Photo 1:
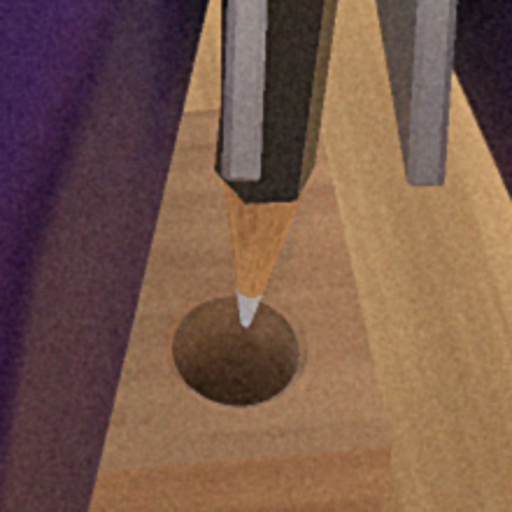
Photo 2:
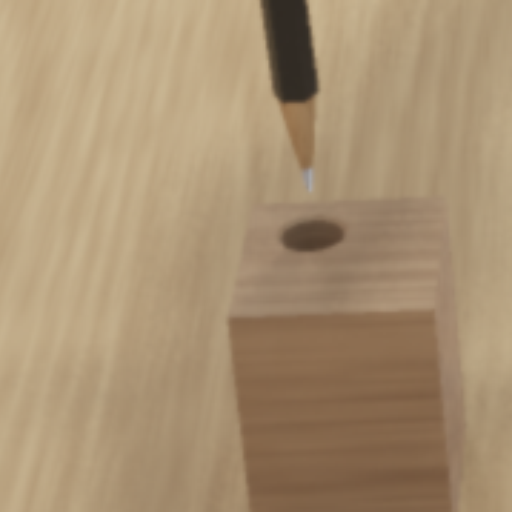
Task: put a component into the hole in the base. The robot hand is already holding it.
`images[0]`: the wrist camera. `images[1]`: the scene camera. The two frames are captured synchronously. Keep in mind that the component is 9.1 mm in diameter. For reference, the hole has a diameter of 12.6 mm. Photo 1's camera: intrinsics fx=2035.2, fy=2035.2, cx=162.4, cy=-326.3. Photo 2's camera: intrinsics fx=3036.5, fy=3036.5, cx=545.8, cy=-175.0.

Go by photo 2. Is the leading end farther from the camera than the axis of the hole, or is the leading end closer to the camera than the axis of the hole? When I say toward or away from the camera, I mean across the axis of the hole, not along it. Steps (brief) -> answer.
Photo 2: leading end at [309, 190], hole at [312, 233]
Photo 1: leading end at [245, 322], hole at [236, 345]
Let g be the gap along the axis, d the offset away from photo 2's camera, and s the offset to the right in photo 2
s ≈ 0.4 mm
In photo 2 it looks 8.2 mm out along the axis: 0.87 g + 0.49 d = 8.2
In photo 1 it looks 2.1 mm out along the axis: 0.58 g - 0.76 d - 0.28 s = 2.1
Solving: g = 7.7 mm, d = 3.0 mm
Answer: farther
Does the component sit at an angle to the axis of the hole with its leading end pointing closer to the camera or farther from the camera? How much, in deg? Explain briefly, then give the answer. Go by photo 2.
If it were straight, the component would be seen about 61° from end-on
It's seen about 60° from end-on
Its tail end leans 61 - 60 = 1° closer to the camera, so its leading end points farther from the camera
Answer: farther, 1°
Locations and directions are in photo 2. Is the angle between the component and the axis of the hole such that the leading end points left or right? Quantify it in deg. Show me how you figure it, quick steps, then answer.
Leading end at [309, 190]
30 mm back along its center line: [291, 54]
If it were straight, that would be at [295, 53]
The difference has a component of 4.5 px left
At about 5.24 px/mm, that's 4.5 / 5.24 = 0.9 mm
Its tail end leans asin(0.9 / 30) = 2° that way, so its leading end points right
Answer: right, 2°
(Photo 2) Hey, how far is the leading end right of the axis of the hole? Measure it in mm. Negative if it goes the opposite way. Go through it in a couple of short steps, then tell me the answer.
Leading end at [309, 190], hole at [312, 233]
Gap along the axis ≈ 7.8 mm
Pushed straight in, it lands at [313, 225]
Its miss has a component of 1.9 px right
Scale that way ≈ 5.13 px/mm
Offset = 1.9 / 5.13 = 0.4 mm
Answer: 0.4
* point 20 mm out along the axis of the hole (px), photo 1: [247, 213]
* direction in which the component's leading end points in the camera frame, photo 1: [-0.05, 0.82, 0.57]
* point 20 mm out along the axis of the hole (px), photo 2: [302, 142]
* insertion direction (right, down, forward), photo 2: [0.06, 0.92, 0.38]
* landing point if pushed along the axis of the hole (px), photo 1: [241, 371]
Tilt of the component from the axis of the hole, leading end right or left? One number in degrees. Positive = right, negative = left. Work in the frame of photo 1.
-1
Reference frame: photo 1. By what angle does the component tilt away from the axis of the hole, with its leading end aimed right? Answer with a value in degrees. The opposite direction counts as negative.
-1
